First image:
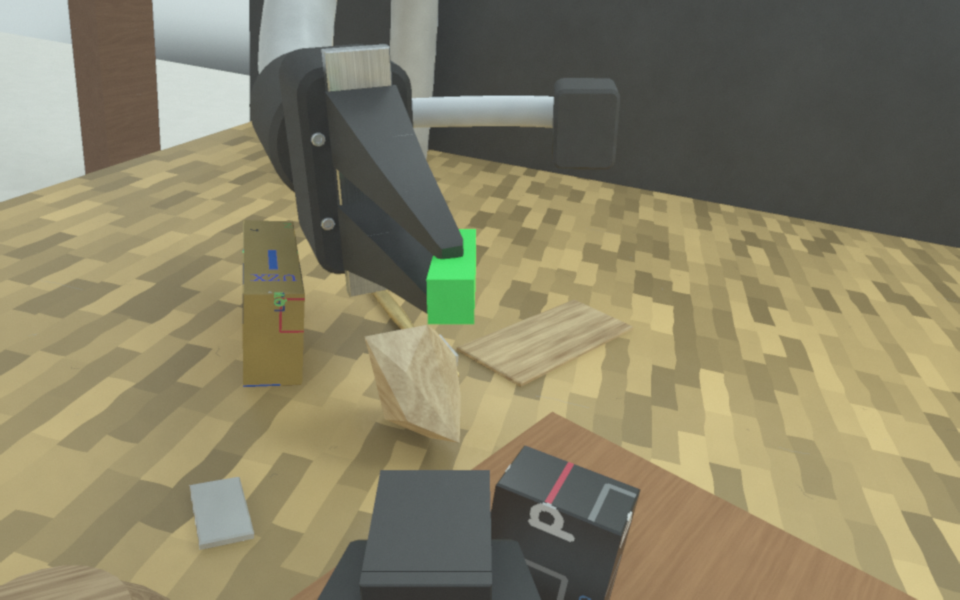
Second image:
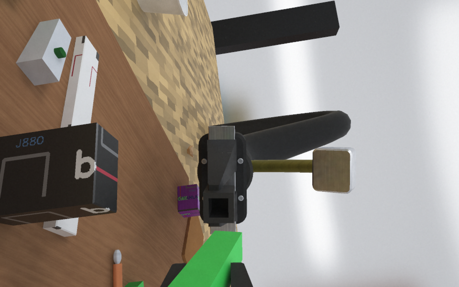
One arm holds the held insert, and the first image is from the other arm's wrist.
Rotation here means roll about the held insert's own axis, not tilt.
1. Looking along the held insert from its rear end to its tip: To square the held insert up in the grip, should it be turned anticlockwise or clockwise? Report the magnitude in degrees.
0.0°

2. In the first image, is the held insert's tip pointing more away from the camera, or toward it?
Toward
